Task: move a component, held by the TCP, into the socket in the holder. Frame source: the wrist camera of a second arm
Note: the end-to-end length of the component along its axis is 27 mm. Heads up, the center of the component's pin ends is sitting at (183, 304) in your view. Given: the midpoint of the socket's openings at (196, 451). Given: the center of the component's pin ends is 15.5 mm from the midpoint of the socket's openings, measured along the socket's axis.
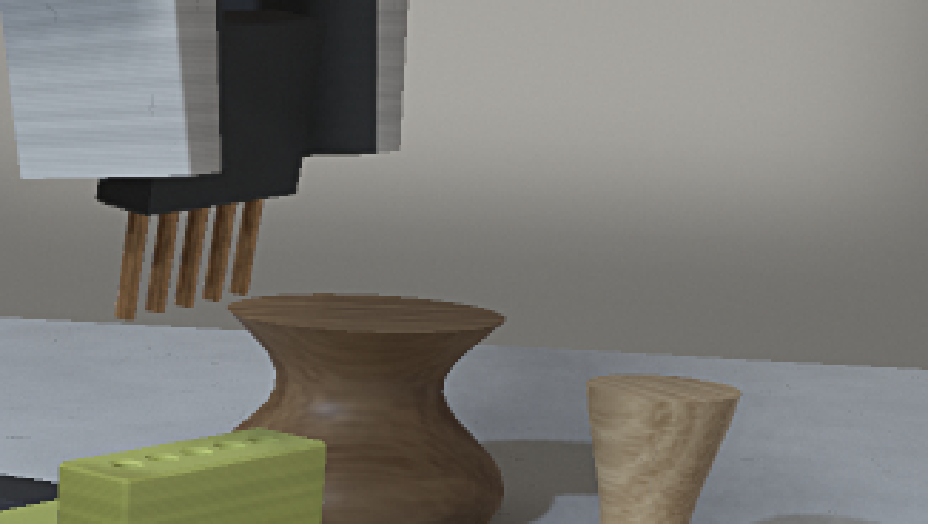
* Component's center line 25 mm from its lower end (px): (225, 40)
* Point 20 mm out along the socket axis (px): (205, 255)
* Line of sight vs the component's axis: 77°
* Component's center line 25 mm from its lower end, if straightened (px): (194, 36)
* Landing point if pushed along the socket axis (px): (177, 456)
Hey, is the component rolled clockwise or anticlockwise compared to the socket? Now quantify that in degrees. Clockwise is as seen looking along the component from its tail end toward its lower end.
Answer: Anticlockwise, 11°
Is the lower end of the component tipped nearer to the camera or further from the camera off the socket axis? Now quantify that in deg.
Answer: Further, 6°
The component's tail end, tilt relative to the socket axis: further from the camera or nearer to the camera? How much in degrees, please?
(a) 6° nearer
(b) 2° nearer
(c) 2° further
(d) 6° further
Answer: a
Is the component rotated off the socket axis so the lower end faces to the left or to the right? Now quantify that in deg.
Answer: Left, 7°
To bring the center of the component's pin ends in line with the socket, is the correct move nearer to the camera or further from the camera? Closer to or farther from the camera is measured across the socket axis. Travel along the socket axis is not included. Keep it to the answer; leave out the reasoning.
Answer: Further
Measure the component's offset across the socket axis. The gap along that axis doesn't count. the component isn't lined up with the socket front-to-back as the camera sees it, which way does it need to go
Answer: back, away from the camera
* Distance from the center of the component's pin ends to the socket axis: 3.5 mm
